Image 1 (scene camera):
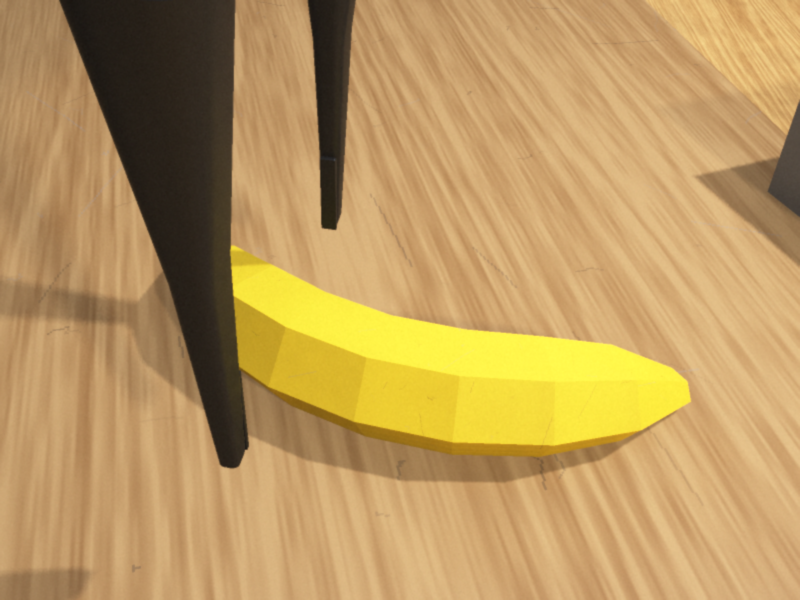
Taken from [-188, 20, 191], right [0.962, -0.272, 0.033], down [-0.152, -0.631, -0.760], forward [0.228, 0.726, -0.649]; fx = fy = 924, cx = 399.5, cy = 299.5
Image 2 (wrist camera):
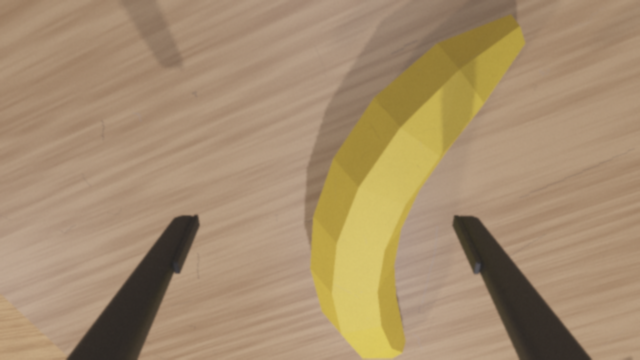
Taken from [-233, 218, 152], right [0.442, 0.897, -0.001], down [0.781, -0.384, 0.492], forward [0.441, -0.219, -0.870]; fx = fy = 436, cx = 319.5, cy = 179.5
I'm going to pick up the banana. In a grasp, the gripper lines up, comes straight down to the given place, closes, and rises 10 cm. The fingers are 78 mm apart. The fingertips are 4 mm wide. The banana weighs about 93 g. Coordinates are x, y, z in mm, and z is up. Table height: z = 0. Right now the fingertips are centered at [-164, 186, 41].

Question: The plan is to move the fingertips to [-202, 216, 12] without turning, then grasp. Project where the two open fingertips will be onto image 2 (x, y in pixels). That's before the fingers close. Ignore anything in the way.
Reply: [235, 39] and [484, 39]

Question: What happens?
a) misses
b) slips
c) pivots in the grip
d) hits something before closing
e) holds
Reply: d
